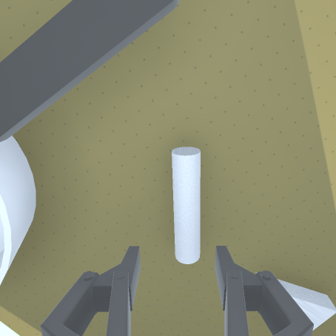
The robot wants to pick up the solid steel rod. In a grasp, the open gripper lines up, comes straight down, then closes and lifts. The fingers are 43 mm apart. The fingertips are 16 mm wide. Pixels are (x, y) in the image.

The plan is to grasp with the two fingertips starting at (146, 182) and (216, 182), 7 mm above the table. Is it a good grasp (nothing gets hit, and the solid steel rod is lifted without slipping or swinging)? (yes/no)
yes
